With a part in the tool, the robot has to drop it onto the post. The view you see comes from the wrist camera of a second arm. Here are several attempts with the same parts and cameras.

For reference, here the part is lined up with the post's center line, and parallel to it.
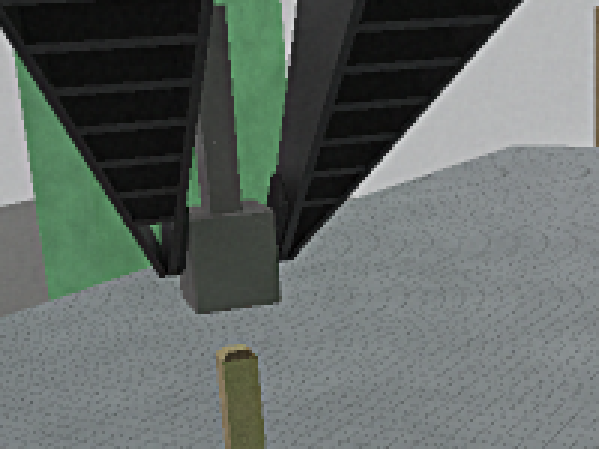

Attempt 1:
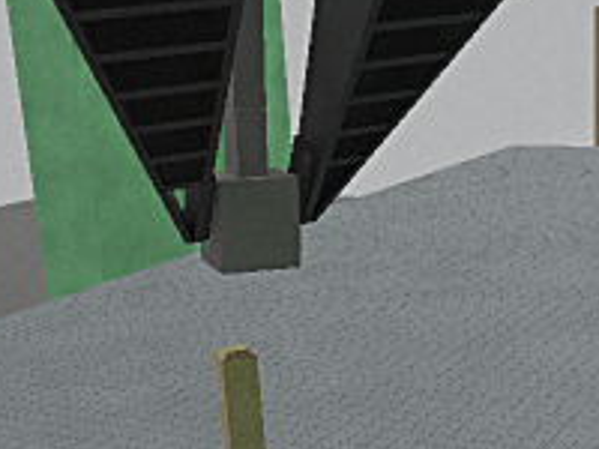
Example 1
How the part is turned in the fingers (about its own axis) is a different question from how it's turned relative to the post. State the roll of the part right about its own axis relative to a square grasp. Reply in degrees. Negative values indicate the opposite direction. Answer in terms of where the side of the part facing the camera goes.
0.3
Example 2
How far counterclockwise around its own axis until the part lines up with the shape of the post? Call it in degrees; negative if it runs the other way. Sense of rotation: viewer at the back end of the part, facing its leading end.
-2.6
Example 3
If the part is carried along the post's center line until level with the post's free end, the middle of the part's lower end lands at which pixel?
x=257, y=335

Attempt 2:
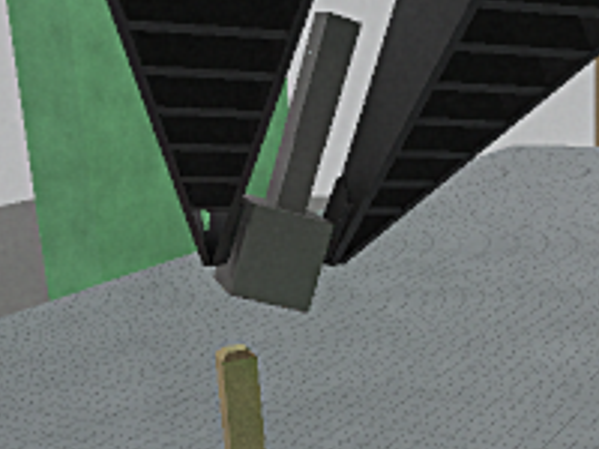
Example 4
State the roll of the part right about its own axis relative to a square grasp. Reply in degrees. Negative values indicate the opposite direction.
-0.1
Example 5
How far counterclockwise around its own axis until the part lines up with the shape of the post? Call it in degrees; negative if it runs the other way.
1.1
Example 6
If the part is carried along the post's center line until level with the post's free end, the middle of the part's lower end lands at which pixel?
x=264, y=343

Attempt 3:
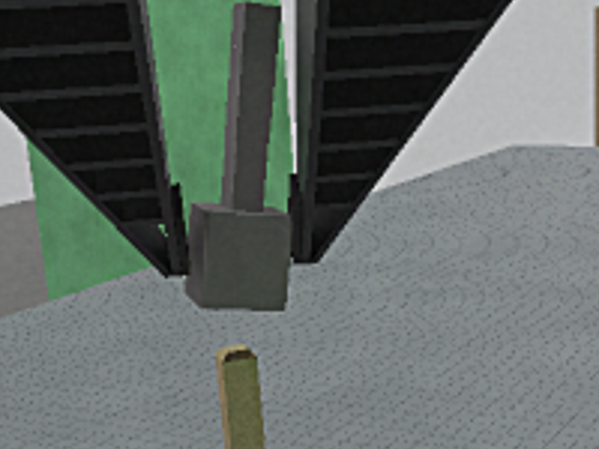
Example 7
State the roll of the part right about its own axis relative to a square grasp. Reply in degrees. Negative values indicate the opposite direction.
11.2
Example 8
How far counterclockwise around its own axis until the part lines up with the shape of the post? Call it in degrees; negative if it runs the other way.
-0.4
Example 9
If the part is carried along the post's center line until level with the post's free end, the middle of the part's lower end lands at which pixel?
x=239, y=352

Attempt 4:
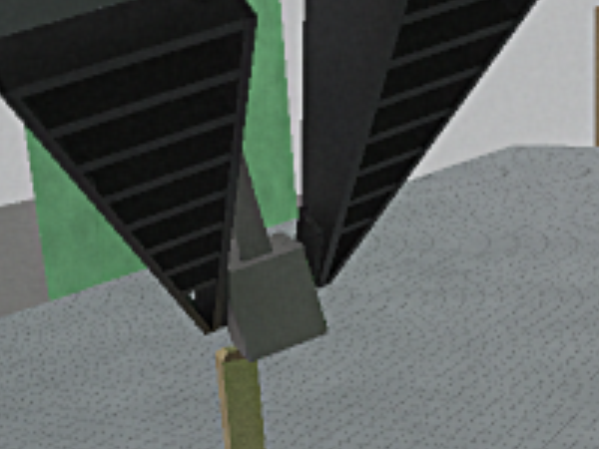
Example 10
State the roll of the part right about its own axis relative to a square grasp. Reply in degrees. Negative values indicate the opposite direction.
-7.0
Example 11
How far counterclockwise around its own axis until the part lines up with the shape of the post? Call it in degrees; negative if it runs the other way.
0.4
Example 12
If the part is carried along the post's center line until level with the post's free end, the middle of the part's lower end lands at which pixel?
x=280, y=346

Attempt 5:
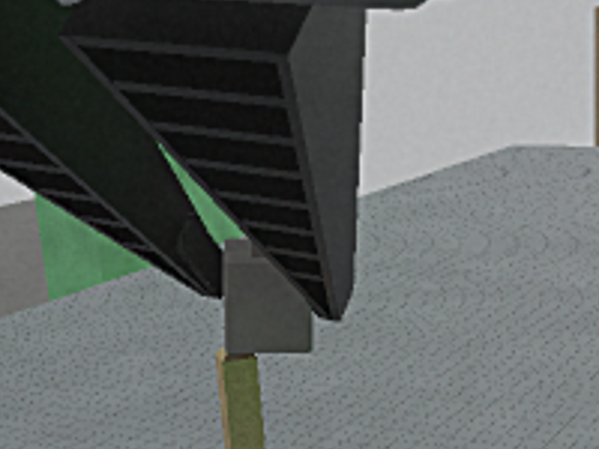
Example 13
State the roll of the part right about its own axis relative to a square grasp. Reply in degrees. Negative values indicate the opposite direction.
32.0
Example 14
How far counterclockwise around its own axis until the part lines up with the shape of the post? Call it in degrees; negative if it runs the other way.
14.1
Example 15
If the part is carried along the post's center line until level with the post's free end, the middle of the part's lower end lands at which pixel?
x=269, y=348
